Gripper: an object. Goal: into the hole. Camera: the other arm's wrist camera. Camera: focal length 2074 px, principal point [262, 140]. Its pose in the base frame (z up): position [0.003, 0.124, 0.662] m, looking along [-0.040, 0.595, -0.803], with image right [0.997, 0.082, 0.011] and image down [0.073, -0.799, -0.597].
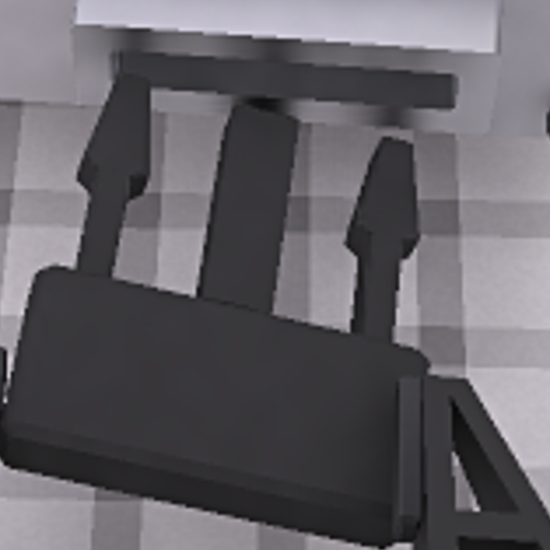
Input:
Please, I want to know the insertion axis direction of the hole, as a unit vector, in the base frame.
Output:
[0.00, 1.00, 0.00]
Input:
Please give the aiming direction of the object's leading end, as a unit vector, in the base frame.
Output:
[0.04, 1.00, 0.02]
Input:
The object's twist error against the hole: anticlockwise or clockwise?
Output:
The twist error is clockwise.
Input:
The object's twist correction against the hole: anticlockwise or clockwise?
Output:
The twist correction is anticlockwise.
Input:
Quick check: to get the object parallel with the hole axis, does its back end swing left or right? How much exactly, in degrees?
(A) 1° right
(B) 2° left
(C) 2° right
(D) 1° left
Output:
C
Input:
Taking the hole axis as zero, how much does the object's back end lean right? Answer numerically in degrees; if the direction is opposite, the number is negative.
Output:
-2
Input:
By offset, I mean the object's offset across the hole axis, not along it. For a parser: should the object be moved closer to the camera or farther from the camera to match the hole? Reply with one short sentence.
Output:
It should be moved closer to the camera.
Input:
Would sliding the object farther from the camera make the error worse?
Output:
Yes
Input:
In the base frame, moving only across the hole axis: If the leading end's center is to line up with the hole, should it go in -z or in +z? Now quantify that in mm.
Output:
+z, 5.7 mm
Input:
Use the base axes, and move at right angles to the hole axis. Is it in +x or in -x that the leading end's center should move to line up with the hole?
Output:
+x
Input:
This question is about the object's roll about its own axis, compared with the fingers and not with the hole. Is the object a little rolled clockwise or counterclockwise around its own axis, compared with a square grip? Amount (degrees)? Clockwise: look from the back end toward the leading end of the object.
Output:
Clockwise, 9°
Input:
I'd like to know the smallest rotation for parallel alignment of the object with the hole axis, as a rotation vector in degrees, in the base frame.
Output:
[-1, 0, 2]
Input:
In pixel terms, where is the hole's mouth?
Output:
[283, 80]
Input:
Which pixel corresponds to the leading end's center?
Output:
[261, 122]
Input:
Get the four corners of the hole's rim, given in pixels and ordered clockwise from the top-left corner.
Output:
[108, 49], [460, 74], [455, 110], [111, 86]
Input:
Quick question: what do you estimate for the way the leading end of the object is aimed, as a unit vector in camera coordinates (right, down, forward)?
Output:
[0.12, -0.81, 0.58]
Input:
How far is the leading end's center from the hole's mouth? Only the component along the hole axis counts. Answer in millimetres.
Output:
1.1 mm
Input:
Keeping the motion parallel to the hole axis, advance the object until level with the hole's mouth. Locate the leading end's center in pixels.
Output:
[262, 113]
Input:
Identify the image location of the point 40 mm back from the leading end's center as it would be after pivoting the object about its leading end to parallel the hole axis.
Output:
[224, 479]
